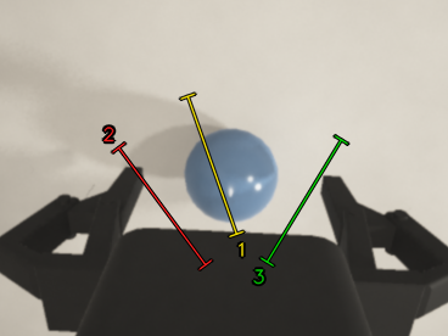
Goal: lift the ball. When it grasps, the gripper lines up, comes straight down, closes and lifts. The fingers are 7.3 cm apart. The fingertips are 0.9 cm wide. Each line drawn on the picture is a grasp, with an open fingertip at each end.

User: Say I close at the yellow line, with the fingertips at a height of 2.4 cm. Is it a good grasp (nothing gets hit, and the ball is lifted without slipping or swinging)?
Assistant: Yes
